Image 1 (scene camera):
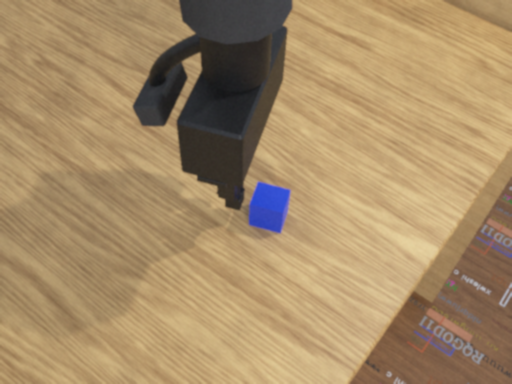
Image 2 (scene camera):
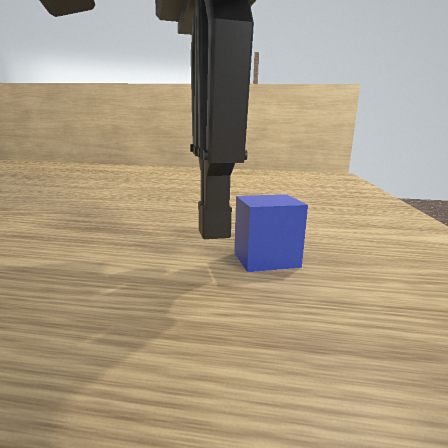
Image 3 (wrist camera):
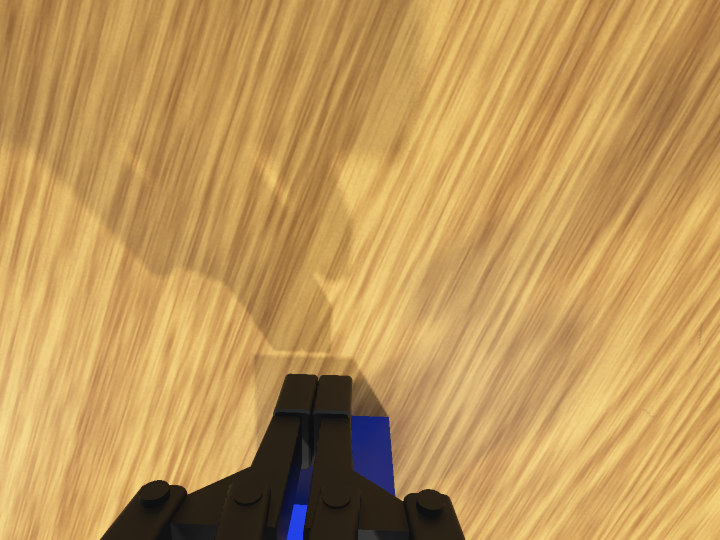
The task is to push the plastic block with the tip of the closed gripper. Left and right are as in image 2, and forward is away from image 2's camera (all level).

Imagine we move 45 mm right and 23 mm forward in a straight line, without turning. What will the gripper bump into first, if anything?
The plastic block
